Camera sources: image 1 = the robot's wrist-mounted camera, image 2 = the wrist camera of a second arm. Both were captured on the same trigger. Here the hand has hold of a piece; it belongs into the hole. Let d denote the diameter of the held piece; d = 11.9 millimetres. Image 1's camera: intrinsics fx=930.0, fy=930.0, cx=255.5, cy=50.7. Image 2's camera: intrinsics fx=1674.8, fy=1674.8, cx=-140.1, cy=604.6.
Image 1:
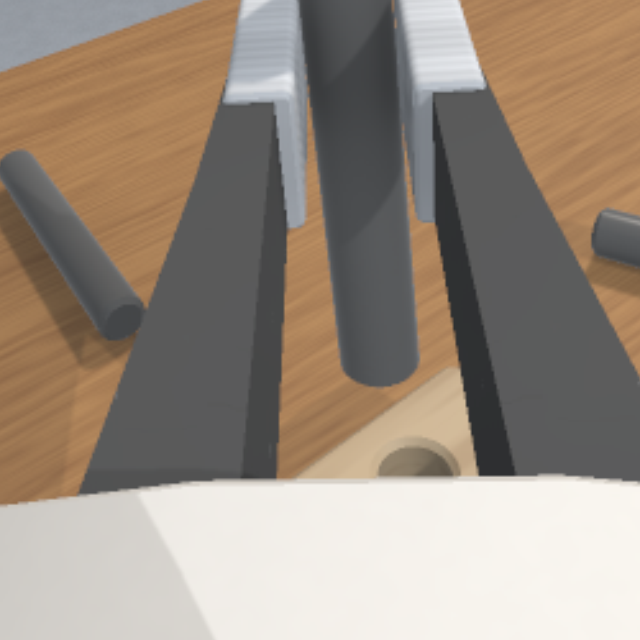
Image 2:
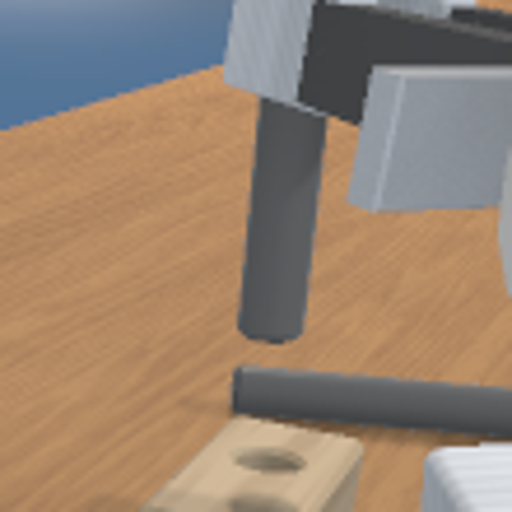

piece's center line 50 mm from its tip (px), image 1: (351, 64)
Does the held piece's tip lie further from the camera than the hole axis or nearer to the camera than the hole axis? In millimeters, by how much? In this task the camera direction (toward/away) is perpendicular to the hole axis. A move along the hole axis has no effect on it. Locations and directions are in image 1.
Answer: nearer, 1 mm
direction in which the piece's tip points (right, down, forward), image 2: [-0.01, 0.92, 0.39]
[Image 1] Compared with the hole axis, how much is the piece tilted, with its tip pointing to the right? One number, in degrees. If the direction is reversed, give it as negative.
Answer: 1
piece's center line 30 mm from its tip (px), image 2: (287, 167)
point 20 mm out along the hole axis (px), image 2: (284, 356)
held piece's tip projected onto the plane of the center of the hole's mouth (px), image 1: (388, 476)
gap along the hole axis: 24 mm
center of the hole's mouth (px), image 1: (414, 472)
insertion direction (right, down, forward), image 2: [-0.05, 0.90, 0.43]
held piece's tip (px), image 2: (269, 337)
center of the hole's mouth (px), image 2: (267, 459)
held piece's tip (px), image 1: (380, 365)
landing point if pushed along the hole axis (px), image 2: (250, 462)
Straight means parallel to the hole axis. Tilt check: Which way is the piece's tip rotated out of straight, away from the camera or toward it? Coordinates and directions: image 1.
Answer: The tip is rotated 3° toward the camera.
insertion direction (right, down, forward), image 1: [0.11, 0.89, 0.44]
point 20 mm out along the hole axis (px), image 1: (410, 381)
